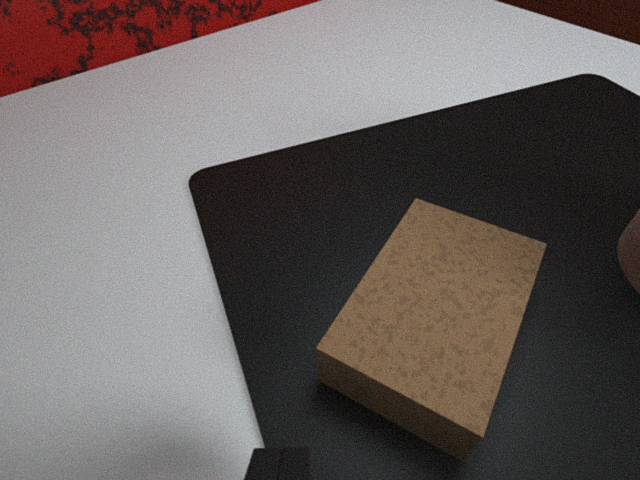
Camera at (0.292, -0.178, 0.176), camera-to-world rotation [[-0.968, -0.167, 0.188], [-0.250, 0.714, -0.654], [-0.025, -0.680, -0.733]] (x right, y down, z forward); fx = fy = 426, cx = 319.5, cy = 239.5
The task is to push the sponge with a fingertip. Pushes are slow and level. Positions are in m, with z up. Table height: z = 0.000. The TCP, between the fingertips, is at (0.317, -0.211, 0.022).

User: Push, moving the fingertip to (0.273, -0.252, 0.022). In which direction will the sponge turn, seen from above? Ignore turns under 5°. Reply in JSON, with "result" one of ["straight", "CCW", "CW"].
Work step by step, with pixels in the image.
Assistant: The push goes from (282, 476) to (432, 387).
In the image, it goes mostly right.
The center of mass is at (436, 309). Projected to the push's height, it's at (439, 298).
The push's line passes below the center of mass.
Pushing right, below the center of mass, turns it counterclockwise.
Answer: {"result": "CCW"}
